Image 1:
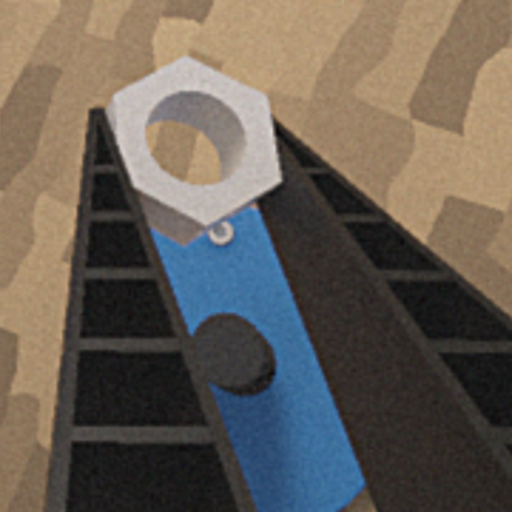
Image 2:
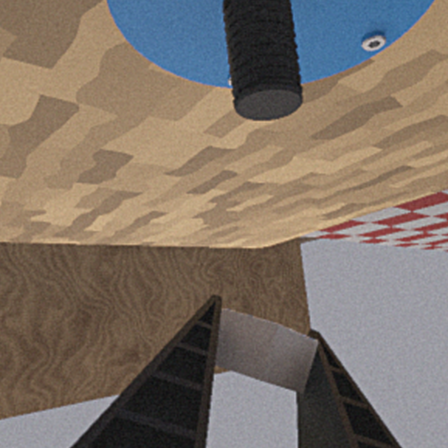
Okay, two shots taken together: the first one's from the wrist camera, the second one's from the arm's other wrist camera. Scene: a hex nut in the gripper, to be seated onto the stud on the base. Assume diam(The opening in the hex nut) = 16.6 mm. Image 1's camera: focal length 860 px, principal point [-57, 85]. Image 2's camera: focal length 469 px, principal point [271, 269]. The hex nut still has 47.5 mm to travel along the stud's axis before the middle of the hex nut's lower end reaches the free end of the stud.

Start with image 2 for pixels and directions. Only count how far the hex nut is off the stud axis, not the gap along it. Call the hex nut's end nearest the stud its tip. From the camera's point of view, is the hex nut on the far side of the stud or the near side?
The far side
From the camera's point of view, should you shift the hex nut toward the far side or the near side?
The near side
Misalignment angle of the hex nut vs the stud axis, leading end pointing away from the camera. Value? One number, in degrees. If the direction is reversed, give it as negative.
6
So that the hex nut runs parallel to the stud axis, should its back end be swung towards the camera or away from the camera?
Away
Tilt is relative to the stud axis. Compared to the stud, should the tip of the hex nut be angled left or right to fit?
Left.
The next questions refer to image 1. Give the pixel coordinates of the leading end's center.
[174, 164]
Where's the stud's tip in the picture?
[227, 349]
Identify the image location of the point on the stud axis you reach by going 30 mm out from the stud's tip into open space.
[203, 330]
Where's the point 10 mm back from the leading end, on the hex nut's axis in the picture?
[189, 144]
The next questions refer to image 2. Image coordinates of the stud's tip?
[269, 106]
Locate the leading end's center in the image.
[265, 325]
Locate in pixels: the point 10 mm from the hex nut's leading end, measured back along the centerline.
[253, 362]
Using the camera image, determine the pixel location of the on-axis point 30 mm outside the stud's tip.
[285, 239]
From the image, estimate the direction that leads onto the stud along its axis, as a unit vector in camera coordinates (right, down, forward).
[-0.12, -0.99, 0.12]
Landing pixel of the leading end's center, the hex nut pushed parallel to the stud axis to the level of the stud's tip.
[245, 152]
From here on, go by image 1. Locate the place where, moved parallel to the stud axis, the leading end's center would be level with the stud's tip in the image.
[215, 227]
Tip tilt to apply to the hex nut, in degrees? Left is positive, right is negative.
-25°
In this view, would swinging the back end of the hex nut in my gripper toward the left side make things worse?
No
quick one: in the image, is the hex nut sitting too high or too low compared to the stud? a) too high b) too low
a
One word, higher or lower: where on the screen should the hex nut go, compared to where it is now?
lower
